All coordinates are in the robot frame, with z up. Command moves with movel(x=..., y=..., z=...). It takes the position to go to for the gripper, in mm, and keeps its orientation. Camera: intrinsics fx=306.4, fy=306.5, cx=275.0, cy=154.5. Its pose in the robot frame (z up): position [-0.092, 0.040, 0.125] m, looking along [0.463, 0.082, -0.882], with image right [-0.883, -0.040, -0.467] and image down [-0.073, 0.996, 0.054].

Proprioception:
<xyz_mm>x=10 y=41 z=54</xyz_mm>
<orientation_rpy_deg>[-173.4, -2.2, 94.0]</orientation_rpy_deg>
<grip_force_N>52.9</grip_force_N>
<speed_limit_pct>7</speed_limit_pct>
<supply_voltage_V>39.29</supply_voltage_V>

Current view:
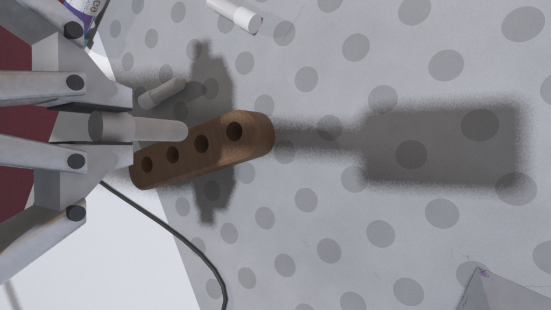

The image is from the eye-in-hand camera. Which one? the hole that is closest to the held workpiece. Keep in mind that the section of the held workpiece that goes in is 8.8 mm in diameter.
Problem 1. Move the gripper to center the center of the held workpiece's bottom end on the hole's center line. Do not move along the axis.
movel(x=7, y=40, z=54)

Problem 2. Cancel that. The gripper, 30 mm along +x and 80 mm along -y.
movel(x=40, y=-39, z=54)
